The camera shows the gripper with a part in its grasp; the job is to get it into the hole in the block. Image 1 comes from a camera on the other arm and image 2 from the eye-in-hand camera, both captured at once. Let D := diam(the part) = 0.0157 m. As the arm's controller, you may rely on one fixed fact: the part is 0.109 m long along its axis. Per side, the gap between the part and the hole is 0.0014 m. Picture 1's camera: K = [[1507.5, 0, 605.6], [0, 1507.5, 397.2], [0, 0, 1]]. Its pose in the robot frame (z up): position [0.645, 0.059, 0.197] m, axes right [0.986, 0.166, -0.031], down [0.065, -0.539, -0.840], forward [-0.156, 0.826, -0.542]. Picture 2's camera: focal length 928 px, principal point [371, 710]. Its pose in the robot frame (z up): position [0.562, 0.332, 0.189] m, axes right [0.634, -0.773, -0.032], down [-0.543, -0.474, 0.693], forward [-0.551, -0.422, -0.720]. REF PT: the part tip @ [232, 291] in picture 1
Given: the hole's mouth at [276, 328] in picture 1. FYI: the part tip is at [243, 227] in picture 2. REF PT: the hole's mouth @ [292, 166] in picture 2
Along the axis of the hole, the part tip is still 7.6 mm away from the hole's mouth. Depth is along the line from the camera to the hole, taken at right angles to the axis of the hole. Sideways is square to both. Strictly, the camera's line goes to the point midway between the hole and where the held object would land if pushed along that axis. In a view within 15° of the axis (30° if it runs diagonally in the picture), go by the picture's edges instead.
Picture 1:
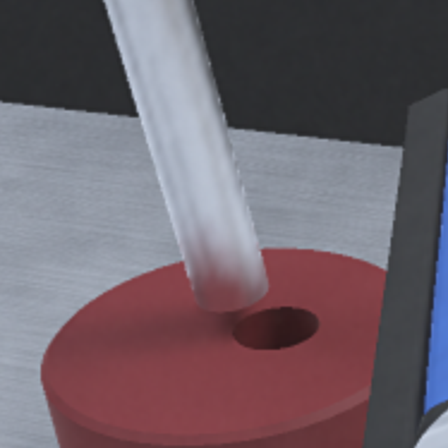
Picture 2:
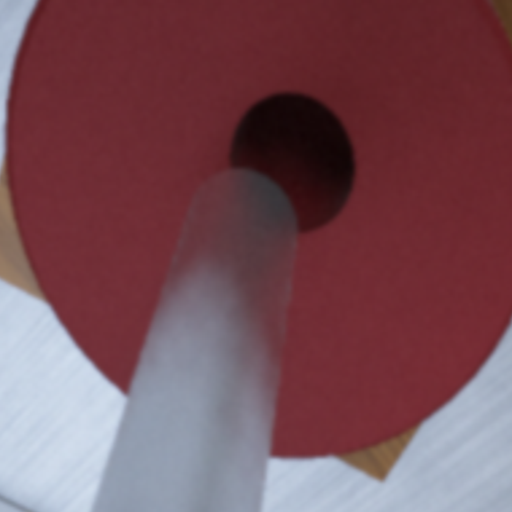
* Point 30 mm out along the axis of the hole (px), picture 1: [254, 200]
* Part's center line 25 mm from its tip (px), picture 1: [202, 188]
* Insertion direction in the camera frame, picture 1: [0.03, 0.84, 0.54]
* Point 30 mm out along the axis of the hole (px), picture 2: [269, 231]
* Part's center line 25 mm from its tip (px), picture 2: [225, 308]
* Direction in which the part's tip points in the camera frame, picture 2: [0.00, -0.75, 0.66]
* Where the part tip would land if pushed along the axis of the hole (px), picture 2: [249, 212]
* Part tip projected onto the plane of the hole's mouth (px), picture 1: [238, 322]
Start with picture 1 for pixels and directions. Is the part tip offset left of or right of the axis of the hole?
Left
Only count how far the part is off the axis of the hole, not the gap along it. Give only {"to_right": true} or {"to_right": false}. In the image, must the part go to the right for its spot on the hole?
{"to_right": true}
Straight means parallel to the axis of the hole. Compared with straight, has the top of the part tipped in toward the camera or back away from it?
It has tipped 3 degrees in toward the camera.
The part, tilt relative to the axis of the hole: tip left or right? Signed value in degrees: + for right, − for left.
4
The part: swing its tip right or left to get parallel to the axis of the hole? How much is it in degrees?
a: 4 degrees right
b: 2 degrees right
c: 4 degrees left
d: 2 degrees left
c
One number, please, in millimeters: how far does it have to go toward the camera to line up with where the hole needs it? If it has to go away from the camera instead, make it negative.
+5 mm
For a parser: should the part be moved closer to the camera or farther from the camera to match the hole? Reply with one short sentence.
It should be moved closer to the camera.
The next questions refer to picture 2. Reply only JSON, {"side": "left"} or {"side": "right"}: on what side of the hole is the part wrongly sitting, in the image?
{"side": "left"}
